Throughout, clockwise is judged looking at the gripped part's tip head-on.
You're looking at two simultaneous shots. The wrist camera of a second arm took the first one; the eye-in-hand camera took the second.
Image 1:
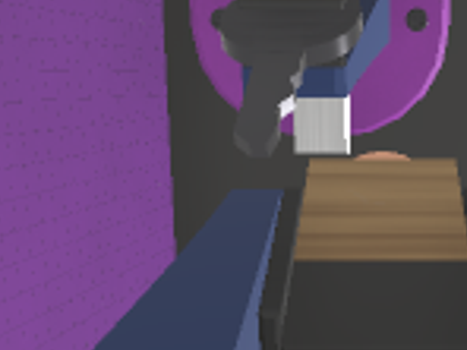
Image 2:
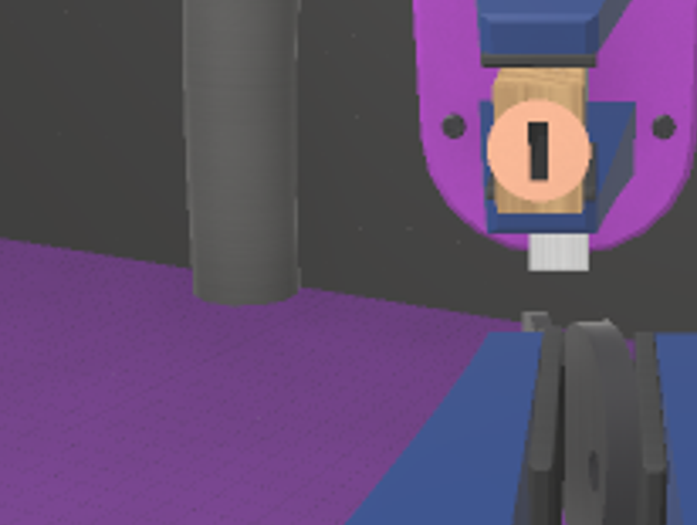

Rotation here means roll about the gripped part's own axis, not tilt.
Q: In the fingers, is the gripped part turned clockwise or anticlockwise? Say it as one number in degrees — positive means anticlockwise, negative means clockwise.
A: 3.0
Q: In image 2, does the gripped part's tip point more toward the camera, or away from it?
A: Away
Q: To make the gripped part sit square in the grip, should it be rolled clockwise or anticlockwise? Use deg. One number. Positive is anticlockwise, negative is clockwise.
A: -3.0
